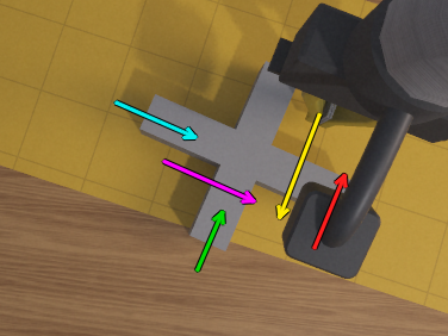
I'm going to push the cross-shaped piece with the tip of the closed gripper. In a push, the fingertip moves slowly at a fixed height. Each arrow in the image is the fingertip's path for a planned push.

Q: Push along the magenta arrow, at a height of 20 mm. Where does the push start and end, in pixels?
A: From [164, 161] to [253, 200]

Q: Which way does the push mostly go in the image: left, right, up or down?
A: right

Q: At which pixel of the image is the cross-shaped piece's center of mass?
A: [243, 156]

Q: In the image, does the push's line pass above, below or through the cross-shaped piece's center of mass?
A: Below it

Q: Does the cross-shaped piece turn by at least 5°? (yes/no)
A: yes
